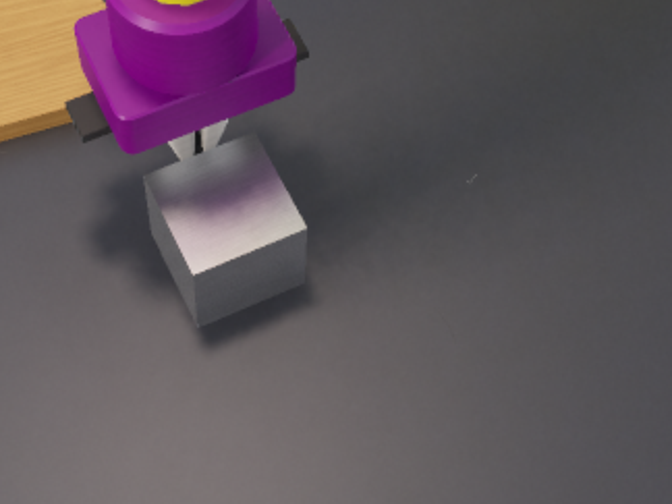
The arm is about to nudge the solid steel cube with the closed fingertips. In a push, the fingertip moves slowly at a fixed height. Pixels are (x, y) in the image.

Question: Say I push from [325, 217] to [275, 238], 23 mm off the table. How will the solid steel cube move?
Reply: It slides, and turns clockwise by about 5° (seen from above).

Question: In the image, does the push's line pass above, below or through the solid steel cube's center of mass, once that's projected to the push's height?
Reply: Below it

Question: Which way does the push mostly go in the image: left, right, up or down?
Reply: left
